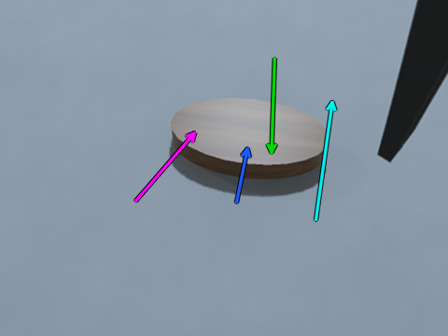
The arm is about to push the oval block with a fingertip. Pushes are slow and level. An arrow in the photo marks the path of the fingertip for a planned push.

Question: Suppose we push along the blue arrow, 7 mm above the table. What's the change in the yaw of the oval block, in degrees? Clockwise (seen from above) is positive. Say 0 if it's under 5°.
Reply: 0
